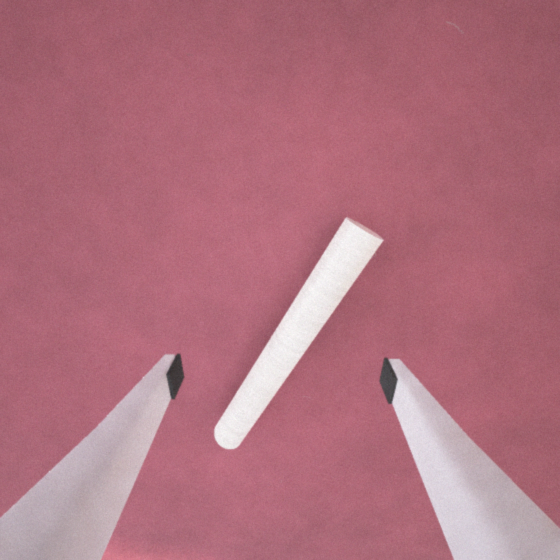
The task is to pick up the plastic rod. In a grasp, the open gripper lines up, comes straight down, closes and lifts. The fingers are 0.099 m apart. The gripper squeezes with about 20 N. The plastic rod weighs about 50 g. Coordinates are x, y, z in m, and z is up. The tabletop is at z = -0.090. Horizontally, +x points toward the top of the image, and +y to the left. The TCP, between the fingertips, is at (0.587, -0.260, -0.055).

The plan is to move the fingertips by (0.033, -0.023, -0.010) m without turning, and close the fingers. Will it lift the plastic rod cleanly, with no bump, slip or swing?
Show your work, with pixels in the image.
Open fingertips: (227, 298) and (434, 302)
Their height above the table: 0.025 m
Way in: clear.
Between the pads: nothing. They close 0.005 m short of it.
Answer: No.
